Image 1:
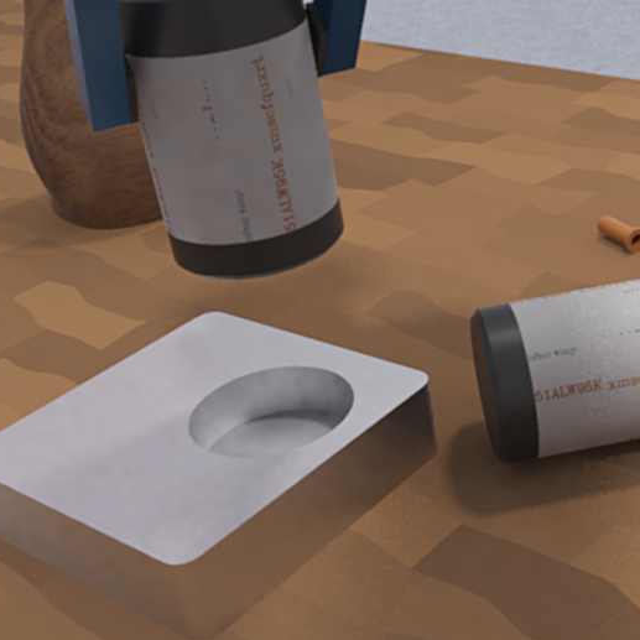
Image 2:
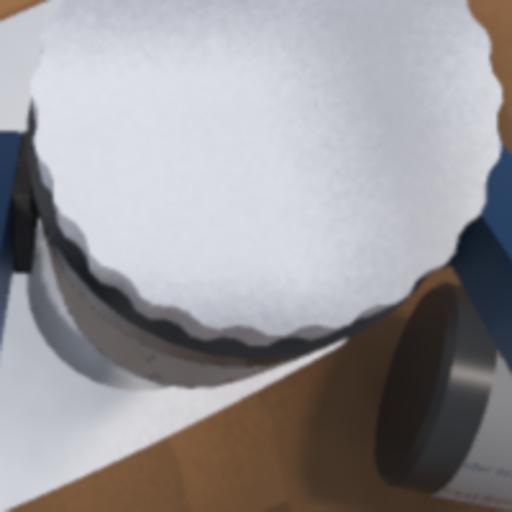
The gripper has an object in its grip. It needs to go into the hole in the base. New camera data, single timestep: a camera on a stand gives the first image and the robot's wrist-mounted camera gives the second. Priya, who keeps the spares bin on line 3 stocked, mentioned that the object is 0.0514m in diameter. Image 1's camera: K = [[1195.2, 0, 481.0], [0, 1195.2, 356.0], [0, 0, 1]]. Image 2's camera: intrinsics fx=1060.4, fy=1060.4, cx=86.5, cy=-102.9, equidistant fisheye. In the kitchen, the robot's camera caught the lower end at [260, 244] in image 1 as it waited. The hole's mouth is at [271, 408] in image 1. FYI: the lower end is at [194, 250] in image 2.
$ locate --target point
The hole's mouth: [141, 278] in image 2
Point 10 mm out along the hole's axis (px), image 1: [265, 382]
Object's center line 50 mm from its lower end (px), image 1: [224, 82]
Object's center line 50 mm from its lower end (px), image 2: [226, 189]
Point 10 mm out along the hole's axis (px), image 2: [143, 271]
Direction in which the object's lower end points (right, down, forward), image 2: [0.01, 0.48, 0.88]
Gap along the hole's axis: 57.9 mm
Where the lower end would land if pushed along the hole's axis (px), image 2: [173, 291]
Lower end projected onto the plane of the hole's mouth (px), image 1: [296, 406]
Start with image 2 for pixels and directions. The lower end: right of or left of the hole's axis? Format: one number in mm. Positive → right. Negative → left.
7.4
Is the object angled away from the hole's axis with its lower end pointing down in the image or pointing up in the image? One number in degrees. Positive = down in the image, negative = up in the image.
0
